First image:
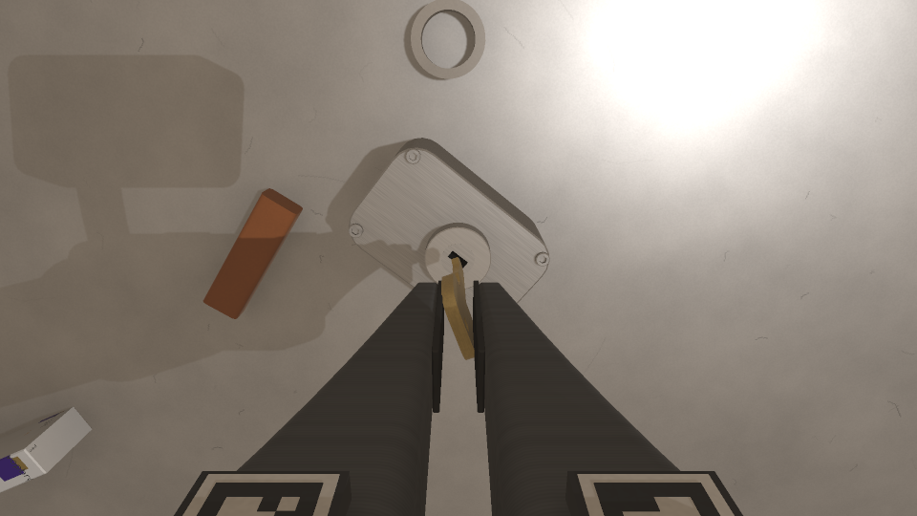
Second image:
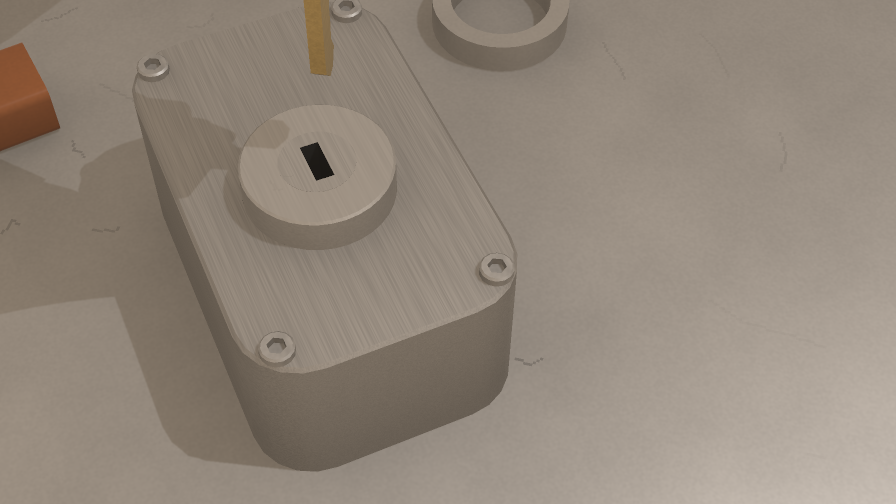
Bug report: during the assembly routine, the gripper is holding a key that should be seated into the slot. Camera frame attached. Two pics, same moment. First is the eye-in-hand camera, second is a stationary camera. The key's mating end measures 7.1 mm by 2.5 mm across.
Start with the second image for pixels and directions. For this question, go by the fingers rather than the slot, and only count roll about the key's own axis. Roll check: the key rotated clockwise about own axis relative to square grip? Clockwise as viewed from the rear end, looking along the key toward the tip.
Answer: No

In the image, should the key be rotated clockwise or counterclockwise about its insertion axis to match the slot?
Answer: counterclockwise

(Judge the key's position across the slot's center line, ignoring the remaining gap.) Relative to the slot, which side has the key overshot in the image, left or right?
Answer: Right

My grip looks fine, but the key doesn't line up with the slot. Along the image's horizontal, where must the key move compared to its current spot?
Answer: To the left of it.

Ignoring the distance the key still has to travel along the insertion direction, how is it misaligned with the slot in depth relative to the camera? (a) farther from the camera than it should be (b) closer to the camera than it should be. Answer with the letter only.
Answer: a

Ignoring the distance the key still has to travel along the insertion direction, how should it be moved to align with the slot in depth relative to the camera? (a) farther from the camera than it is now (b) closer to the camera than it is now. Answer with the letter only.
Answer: b
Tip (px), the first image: (456,261)
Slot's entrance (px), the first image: (457,259)
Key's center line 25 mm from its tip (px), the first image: (458,291)
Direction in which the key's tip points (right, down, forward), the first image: [-0.02, -0.36, 0.93]
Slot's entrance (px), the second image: (316,161)
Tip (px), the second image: (323,70)
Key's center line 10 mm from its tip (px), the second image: (320,25)
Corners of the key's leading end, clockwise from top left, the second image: (317,64), (333,66), (330,76), (314,74)
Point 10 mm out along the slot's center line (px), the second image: (312,120)
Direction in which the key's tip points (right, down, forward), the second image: [-0.01, 0.57, 0.82]
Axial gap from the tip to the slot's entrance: 16.7 mm
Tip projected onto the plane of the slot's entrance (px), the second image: (330,140)
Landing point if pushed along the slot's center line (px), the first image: (456,247)

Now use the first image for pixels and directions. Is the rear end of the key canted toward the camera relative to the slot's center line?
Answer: No
